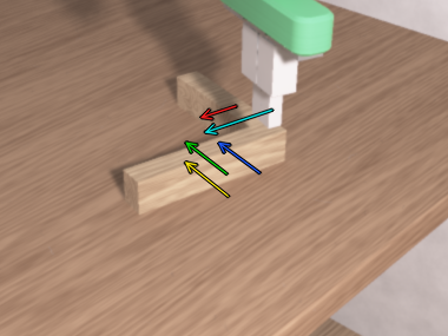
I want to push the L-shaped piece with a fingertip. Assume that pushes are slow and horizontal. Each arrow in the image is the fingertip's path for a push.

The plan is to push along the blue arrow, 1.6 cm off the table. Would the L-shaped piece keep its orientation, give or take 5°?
Yes
